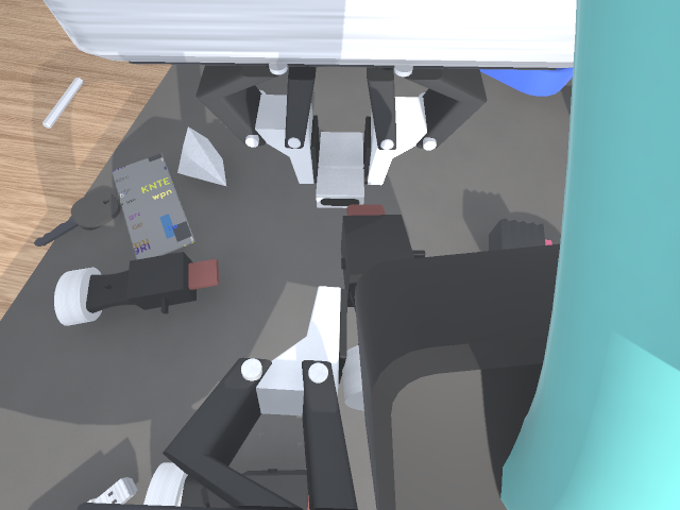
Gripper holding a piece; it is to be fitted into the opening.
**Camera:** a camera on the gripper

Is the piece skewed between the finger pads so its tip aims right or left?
Left

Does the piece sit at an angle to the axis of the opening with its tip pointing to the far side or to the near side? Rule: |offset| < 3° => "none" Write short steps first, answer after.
Tip at [364, 208]
20 mm back along its center line: [371, 243]
If it were straight, that would be at [365, 249]
The difference has a component of 5.1 px to the near side
At about 1.55 px/mm, that's 5.1 / 1.55 = 3.3 mm
Its rear end leans asin(3.3 / 20) = 9° that way, so its tip points to the far side
Answer: Far side

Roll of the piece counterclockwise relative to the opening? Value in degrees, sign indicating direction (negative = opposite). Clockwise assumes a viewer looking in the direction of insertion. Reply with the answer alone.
-2

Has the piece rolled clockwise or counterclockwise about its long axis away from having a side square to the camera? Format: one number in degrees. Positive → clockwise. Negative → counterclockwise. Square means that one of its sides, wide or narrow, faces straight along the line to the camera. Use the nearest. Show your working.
Across its tip, its midline runs from [347, 208] to [382, 207]
Square to the camera, that would run from [347, 211] to [382, 204]
So it's rolled about 14° clockwise
Answer: +14

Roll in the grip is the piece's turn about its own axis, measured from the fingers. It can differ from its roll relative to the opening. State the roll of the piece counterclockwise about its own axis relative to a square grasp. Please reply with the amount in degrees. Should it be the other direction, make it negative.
+3

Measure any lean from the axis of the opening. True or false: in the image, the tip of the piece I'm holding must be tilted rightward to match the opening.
True
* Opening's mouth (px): [340, 202]
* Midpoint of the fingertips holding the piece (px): [389, 308]
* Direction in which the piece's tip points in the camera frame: [-0.08, -0.73, 0.68]
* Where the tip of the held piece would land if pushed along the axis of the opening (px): [364, 204]
